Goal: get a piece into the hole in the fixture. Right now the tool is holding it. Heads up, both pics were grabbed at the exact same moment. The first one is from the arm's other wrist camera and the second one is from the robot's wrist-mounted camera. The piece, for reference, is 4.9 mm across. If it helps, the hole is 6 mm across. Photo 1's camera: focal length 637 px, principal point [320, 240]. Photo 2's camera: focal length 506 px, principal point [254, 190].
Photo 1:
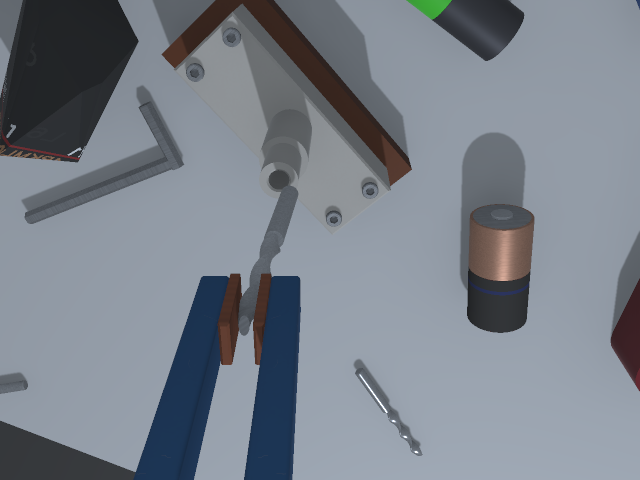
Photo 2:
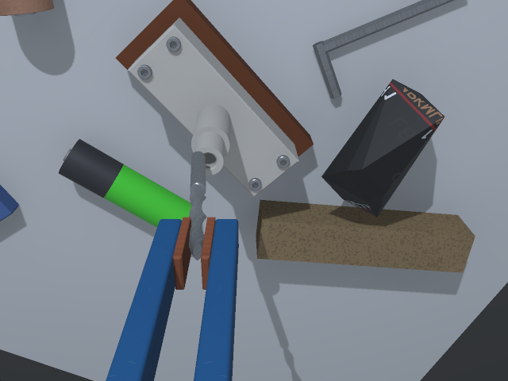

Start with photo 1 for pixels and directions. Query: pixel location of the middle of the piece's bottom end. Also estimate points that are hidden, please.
[290, 192]
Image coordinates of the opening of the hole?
[278, 180]
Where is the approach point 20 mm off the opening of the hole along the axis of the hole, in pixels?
[271, 209]
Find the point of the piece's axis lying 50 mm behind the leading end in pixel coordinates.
[257, 286]
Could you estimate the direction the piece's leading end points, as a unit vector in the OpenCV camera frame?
[0.10, -0.47, 0.88]
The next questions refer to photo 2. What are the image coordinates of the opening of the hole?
[208, 161]
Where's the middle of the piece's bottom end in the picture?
[198, 157]
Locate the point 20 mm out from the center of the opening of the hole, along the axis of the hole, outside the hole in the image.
[205, 184]
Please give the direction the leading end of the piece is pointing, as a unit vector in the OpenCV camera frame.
[-0.10, -0.42, 0.90]
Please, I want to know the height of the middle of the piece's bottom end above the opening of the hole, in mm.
2.4 mm
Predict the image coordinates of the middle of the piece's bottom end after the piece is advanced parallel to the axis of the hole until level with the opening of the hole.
[198, 154]
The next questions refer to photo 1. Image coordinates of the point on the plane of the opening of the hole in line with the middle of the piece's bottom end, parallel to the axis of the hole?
[290, 189]
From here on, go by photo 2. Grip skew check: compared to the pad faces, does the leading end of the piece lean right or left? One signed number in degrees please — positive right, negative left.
-6
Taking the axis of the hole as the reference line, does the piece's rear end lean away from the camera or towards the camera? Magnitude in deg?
Towards, 2 degrees
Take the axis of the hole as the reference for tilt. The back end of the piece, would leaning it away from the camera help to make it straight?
Yes
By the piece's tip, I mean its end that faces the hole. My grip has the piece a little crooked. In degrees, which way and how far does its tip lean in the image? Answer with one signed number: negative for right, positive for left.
4°
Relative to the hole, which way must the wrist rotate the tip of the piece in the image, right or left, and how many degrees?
Right, 4 degrees
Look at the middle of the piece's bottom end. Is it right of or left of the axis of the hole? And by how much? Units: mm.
Left, 3.8 mm
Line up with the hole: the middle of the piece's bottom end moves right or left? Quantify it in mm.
Right, 3.8 mm
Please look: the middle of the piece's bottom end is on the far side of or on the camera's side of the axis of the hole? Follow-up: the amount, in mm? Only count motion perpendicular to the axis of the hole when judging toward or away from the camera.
Camera's side, 2.0 mm
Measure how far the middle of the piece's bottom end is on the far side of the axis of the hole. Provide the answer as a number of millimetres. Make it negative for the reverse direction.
-2.0
